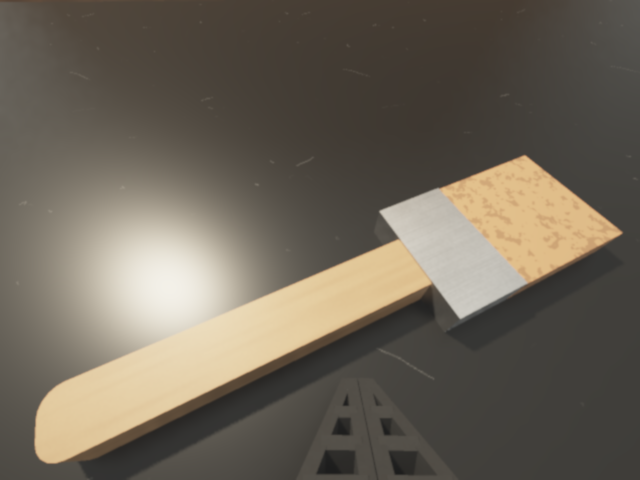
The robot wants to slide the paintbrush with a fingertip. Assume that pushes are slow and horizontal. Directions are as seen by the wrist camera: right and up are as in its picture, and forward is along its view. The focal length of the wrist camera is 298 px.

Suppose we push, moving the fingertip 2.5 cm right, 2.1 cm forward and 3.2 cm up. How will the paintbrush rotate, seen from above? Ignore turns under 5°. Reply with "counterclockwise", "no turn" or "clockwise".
no turn

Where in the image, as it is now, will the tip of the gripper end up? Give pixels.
(420, 264)

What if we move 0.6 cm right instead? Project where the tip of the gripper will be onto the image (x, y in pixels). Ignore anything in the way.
(378, 388)
